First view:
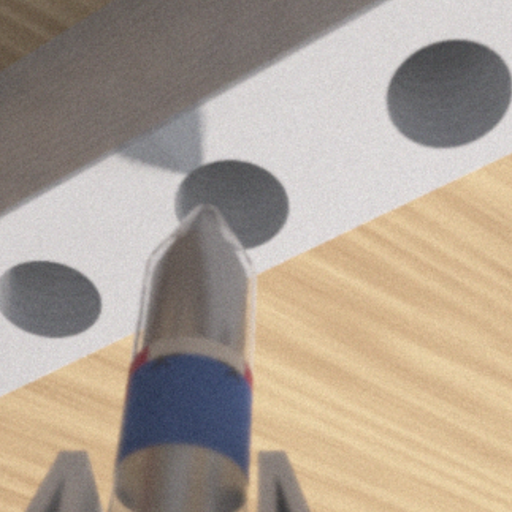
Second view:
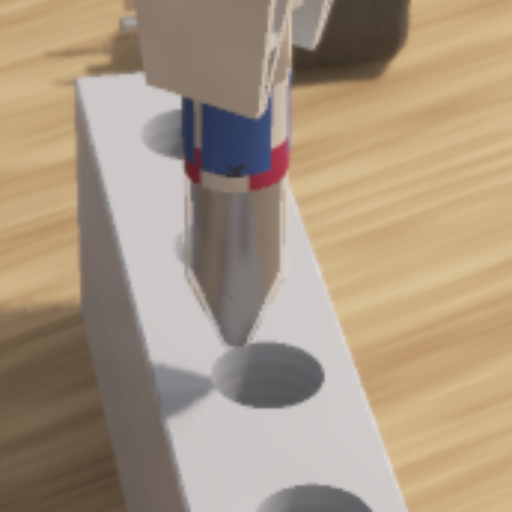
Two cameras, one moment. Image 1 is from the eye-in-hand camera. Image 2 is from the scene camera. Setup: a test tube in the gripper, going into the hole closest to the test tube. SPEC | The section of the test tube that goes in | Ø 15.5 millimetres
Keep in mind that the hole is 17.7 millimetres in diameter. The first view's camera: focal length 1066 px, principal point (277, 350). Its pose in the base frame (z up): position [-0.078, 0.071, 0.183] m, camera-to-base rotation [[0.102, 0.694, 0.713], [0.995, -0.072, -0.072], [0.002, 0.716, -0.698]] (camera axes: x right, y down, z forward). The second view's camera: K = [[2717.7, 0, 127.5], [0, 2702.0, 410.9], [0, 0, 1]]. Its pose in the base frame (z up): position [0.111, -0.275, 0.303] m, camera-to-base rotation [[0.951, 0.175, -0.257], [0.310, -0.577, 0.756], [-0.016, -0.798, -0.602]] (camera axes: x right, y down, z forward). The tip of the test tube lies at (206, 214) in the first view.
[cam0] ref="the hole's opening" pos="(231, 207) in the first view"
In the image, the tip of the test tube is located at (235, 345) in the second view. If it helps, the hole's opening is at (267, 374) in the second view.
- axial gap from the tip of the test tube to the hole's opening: 7 mm
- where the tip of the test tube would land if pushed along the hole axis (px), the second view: (235, 380)
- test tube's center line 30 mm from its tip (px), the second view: (235, 181)
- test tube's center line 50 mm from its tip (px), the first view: (180, 489)
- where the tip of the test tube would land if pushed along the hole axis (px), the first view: (208, 185)
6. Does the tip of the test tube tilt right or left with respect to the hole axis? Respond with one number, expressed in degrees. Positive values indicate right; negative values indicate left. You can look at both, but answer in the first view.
0.8
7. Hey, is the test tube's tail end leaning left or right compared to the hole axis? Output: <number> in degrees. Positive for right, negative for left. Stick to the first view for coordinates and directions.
-0.8
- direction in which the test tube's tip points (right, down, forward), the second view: [0.02, 0.79, 0.61]
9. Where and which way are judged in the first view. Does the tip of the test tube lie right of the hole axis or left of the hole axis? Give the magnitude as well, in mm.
left, 4 mm
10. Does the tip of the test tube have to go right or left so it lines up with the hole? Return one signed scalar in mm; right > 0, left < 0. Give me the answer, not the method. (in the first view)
4
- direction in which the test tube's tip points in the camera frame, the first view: [0.01, -0.72, 0.70]
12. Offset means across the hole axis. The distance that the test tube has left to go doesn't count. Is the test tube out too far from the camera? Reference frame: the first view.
No
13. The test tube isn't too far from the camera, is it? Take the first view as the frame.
No, it isn't.
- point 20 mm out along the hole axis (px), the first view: (227, 295)
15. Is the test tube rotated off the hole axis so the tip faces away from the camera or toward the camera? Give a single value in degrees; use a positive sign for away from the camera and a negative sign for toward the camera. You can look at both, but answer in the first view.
-0.1
